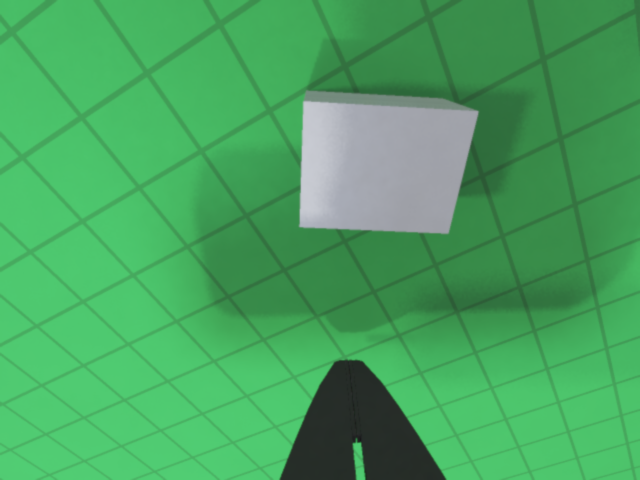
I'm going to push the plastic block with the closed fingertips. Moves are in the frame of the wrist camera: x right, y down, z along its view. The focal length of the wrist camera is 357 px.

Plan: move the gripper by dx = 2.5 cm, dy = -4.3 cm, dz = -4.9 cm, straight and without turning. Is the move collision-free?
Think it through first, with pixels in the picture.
Path of the gripper's tip: (348, 363) to (467, 253)
Height above the table: 1.3 cm to 3.7 cm
Nothing is in the way.
Answer: Yes
